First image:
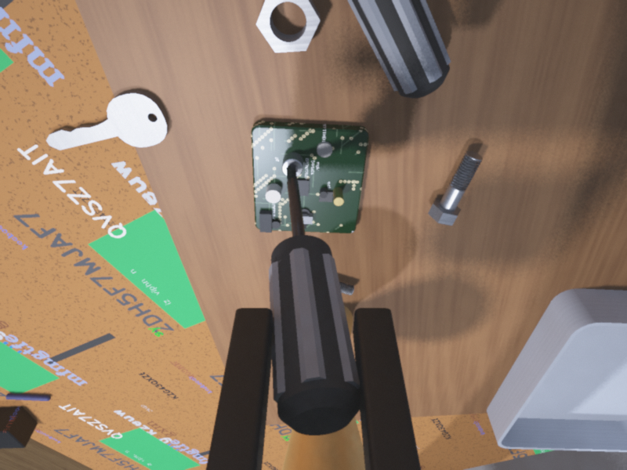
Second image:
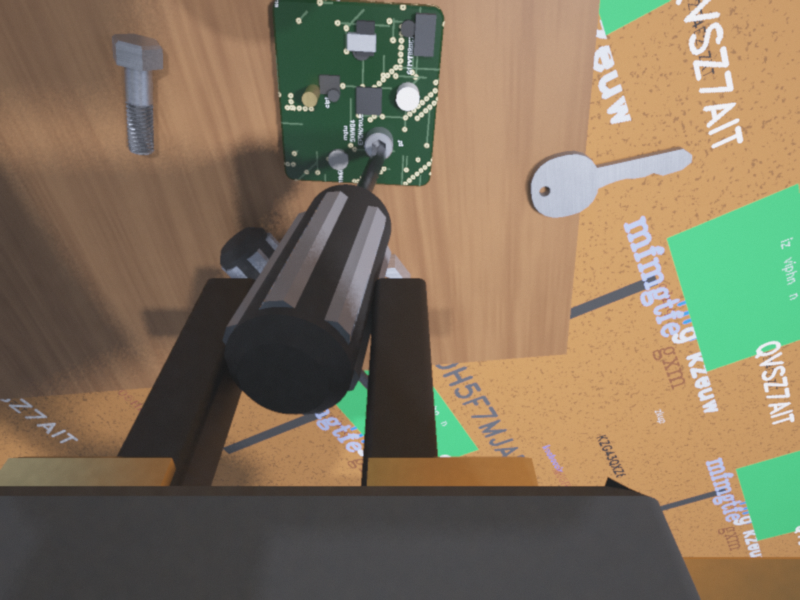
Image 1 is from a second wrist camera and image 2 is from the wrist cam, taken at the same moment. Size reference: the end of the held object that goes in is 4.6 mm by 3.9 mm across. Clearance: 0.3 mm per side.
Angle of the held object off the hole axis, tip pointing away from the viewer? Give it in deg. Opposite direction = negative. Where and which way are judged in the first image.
-2
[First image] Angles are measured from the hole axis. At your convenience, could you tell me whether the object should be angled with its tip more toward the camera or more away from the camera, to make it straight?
Away
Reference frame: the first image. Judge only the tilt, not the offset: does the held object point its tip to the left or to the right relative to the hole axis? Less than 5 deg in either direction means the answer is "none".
Left
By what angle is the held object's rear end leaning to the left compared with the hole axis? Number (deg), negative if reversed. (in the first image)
-6
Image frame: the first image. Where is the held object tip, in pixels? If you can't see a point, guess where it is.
(290, 169)
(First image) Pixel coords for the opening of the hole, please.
(292, 168)
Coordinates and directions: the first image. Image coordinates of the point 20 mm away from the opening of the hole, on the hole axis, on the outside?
(290, 194)
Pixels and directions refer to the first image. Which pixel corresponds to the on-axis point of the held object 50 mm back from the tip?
(300, 250)
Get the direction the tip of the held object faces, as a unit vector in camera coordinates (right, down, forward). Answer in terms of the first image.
[-0.10, -0.66, 0.75]
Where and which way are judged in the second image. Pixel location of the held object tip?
(380, 152)
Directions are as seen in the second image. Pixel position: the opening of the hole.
(378, 147)
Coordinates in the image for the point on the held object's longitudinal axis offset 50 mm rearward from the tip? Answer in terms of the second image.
(351, 218)
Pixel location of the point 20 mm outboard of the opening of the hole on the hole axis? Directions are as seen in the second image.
(376, 172)
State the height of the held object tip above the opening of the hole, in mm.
1.8 mm
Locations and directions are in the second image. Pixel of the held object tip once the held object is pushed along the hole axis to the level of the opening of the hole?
(380, 150)
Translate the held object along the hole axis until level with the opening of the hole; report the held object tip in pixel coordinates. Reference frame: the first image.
(291, 167)
